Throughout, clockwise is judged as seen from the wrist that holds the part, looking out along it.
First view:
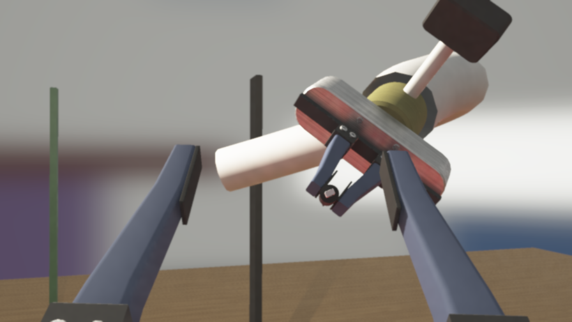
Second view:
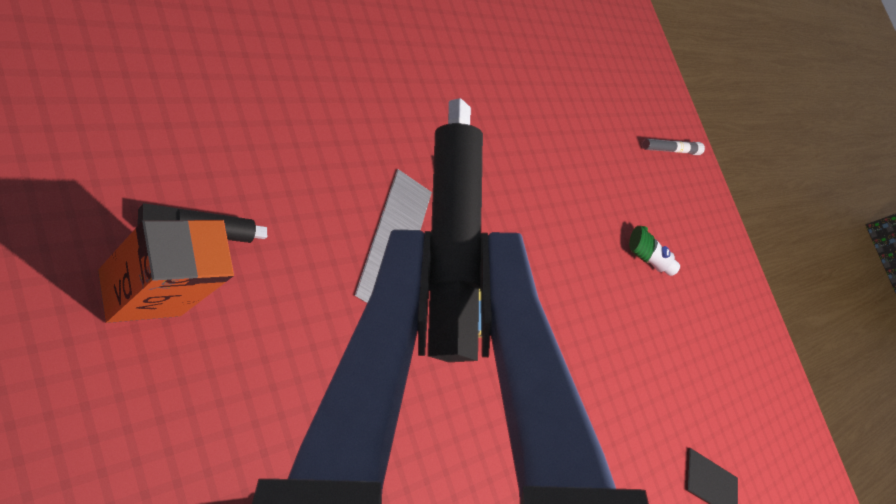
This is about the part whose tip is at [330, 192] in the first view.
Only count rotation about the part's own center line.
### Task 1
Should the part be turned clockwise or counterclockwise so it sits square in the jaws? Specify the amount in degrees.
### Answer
29° clockwise
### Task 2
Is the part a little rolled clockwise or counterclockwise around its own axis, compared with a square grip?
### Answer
Counterclockwise
